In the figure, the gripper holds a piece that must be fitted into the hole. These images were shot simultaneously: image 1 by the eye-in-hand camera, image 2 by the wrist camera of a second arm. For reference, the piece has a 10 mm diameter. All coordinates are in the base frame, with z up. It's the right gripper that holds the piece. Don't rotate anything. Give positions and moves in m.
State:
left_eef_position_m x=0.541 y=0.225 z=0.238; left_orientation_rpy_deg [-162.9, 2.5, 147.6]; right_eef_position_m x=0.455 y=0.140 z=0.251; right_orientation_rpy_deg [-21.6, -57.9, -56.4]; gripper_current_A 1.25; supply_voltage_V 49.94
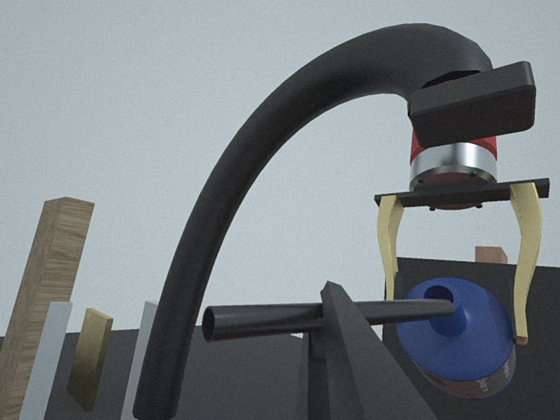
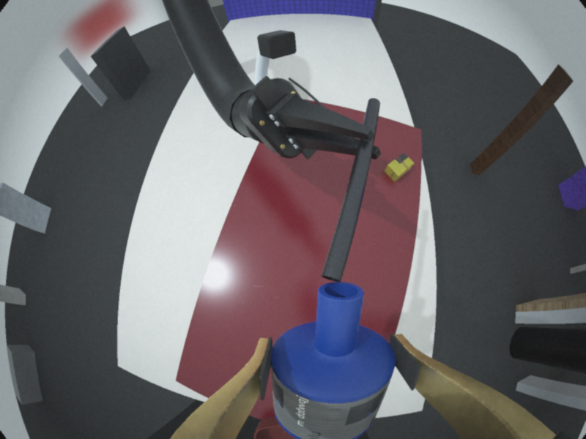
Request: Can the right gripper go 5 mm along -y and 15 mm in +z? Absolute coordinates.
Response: x=0.455 y=0.135 z=0.266
